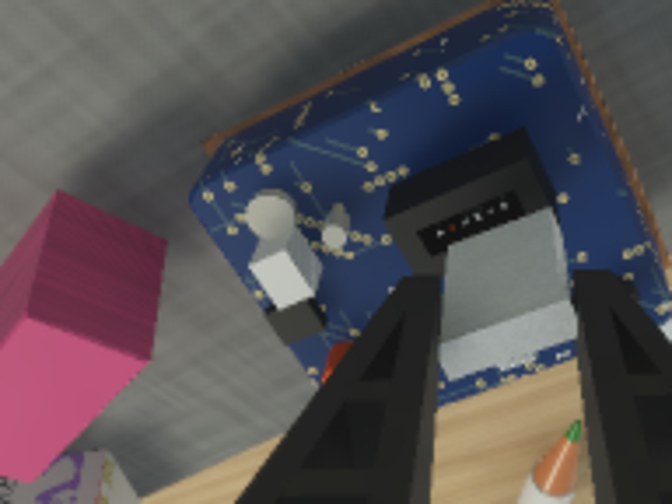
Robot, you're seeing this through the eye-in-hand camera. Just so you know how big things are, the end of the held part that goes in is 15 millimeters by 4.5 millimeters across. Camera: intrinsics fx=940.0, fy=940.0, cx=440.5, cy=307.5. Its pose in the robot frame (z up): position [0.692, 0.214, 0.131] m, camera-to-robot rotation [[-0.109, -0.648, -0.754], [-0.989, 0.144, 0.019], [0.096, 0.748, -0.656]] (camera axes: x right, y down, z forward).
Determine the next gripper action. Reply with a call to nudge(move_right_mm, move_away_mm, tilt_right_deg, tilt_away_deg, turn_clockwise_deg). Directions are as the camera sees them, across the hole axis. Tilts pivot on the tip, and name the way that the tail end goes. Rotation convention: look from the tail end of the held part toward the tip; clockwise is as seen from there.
nudge(-4.7, -0.2, 0, 3, -3)
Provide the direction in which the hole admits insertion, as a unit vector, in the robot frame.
[-0.29, -0.11, -0.95]
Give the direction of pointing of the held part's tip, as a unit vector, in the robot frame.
[-0.34, -0.10, -0.94]
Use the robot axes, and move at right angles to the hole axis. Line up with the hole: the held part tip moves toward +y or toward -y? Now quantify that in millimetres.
5 mm +y
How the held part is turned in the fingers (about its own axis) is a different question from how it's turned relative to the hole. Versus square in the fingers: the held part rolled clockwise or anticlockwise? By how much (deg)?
21° anticlockwise
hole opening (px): [471, 224]
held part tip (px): [504, 239]
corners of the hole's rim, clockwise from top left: [415, 231], [513, 189], [527, 217], [430, 257]
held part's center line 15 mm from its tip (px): [506, 292]
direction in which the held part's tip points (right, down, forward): [0.05, -0.49, 0.87]
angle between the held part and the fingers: 0°
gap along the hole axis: 4 mm
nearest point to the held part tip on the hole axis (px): [470, 238]
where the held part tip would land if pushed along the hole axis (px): [504, 225]
